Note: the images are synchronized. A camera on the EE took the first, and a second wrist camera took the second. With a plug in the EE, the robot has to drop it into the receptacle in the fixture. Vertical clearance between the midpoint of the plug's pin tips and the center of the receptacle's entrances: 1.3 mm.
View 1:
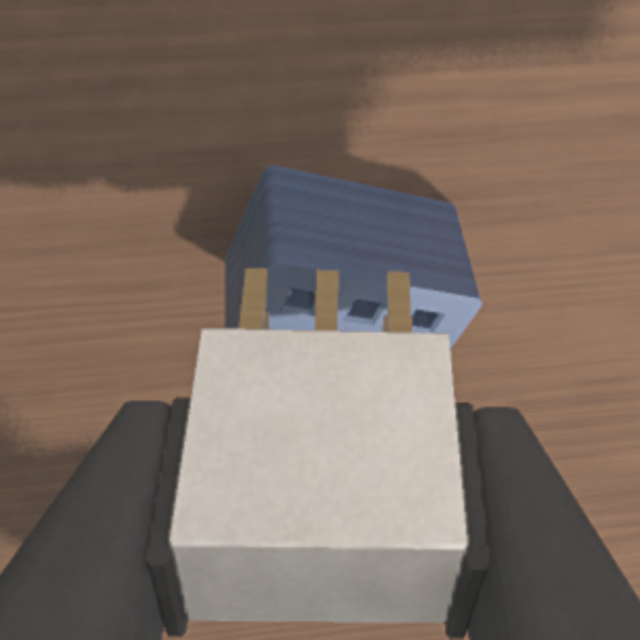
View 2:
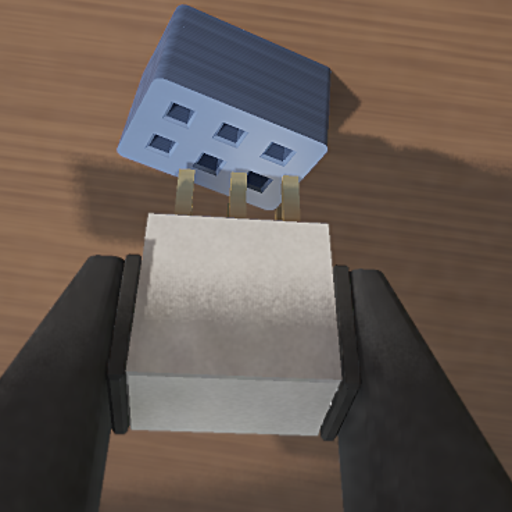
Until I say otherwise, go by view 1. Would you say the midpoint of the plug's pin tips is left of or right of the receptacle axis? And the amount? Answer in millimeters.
Left, 2.6 mm

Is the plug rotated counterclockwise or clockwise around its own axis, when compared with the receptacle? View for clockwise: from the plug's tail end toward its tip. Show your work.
Across its tip, its midline runs from [247, 296] to [405, 300]
Matched to the receptacle, that would run from [251, 280] to [399, 316]
So it's rolled about 20° counterclockwise
Final answer: Counterclockwise

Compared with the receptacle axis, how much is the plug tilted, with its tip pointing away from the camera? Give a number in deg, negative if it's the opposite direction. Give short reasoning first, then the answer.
If it were straight, the plug would be seen about 51° from end-on
It's seen about 52° from end-on
Its tail end leans 52 - 51 = 1° away from the camera, so its tip points toward the camera
Final answer: -1

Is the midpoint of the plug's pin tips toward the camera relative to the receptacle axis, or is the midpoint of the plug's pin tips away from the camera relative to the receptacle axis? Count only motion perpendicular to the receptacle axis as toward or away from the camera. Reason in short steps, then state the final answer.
View 1: tip at [327, 298], receptacle at [352, 332]
View 2: tip at [236, 193], receptacle at [219, 150]
Let g be the gap along the axis, d the offset away from view 1's camera, and s the offset to the right in view 1
s ≈ -2.6 mm
In view 1 it looks -4.2 mm out along the axis: 0.8 g + 0.6 d + 0.01 s = -4.2
In view 2 it looks 6.1 mm out along the axis: 0.78 g - 0.62 d + 0.11 s = 6.1
Solving: g = 1.3 mm, d = -8.7 mm
Final answer: Toward

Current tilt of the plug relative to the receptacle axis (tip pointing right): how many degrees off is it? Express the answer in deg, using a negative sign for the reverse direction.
6
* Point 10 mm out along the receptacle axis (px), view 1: [361, 401]
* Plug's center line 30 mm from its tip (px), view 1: [319, 558]
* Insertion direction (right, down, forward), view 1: [-0.12, -0.65, 0.75]
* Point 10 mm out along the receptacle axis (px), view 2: [208, 204]
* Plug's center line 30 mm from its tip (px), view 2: [230, 386]
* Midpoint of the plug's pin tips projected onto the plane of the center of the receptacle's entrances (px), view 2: [237, 186]
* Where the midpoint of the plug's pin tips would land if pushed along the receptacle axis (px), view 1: [326, 290]

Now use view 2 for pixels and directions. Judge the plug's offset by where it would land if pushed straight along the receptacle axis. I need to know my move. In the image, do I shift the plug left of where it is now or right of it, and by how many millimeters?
Left of it, 3.8 mm

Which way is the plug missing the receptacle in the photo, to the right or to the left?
It's missing it to the right.
